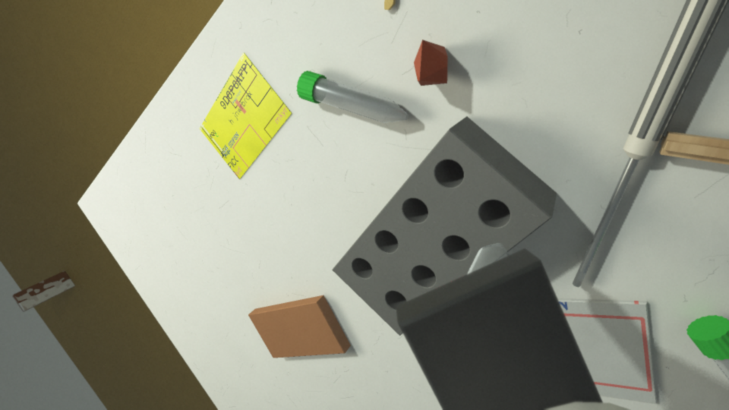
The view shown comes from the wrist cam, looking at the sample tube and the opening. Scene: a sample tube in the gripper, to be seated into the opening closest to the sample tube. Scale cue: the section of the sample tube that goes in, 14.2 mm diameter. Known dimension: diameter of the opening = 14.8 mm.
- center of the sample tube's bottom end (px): x=499, y=246
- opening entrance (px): x=494, y=214
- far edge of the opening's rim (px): x=488, y=226
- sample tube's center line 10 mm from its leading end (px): x=494, y=257
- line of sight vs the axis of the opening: 25.9 degrees
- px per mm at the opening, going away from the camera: 1.8
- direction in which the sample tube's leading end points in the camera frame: [0.47, -0.37, 0.80]
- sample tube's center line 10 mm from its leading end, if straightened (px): x=494, y=257
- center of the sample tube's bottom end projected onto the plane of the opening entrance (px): x=506, y=227
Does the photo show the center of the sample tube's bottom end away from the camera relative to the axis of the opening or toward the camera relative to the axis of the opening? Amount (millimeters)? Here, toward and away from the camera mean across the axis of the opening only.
4 mm away
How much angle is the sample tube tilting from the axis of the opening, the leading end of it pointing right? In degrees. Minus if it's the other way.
0.0
